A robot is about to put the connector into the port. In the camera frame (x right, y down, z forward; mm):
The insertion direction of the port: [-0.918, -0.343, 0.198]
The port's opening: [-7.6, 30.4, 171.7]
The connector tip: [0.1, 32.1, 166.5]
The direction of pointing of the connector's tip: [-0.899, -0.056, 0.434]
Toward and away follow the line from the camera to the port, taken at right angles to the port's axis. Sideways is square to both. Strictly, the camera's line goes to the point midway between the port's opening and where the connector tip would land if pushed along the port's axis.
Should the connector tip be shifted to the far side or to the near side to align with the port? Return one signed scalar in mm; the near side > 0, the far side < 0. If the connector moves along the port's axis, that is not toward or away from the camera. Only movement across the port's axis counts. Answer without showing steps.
-4
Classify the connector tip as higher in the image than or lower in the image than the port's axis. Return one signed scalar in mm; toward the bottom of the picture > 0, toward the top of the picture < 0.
0
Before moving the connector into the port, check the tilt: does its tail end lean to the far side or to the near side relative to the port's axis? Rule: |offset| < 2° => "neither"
Near side
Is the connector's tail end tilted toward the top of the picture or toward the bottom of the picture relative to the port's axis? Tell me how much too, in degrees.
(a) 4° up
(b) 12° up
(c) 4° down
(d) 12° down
b
